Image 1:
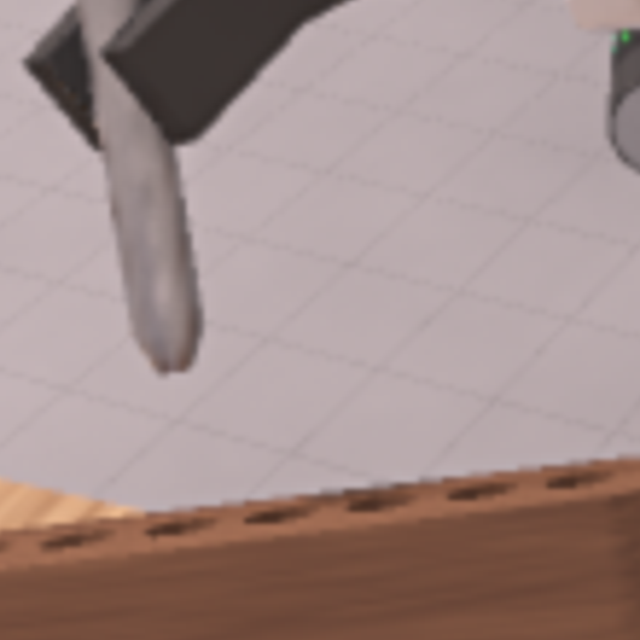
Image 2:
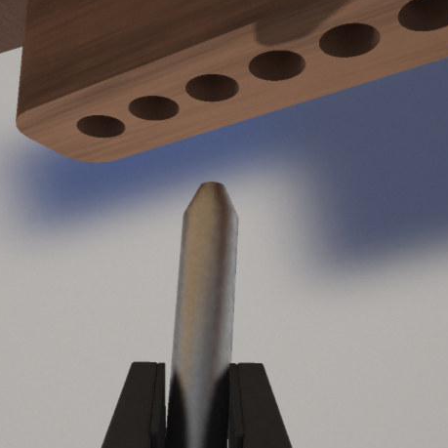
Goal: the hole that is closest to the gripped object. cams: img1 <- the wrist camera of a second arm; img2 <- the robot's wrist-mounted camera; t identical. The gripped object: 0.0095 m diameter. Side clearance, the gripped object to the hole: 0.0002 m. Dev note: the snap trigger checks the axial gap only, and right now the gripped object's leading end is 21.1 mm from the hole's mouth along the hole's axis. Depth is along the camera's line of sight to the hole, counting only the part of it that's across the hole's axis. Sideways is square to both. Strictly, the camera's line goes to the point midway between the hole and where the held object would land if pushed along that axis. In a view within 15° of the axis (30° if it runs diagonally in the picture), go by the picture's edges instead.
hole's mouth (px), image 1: (180, 527)
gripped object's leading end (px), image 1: (175, 372)
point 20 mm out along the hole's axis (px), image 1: (158, 384)
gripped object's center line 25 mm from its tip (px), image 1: (146, 191)
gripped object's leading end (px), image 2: (212, 187)
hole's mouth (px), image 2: (212, 88)
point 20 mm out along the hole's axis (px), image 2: (212, 188)
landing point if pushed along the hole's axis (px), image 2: (212, 79)
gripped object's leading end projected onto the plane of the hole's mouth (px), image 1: (198, 521)
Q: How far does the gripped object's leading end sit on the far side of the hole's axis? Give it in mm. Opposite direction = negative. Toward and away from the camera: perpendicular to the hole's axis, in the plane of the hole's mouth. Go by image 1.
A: 1.9
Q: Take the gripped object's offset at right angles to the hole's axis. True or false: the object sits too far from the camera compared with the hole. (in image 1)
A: True
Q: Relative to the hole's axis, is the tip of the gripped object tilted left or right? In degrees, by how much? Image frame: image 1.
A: 1° right
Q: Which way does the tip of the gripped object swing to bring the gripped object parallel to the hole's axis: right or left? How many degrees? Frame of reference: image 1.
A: 1° left
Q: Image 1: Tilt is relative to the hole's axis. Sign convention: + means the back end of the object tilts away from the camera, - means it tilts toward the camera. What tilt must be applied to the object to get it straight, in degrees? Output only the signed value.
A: -4
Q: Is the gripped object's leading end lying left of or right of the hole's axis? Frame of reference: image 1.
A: right
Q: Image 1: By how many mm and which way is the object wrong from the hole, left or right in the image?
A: 2.3 mm right
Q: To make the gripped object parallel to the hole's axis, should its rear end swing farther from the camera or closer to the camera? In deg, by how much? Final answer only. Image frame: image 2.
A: 2° farther
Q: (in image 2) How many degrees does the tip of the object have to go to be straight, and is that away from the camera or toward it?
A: 2°, toward the camera
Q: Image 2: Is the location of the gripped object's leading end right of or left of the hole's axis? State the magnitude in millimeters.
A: 0.1 mm right
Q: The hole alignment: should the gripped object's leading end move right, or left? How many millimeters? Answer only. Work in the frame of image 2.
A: 0.1 mm left
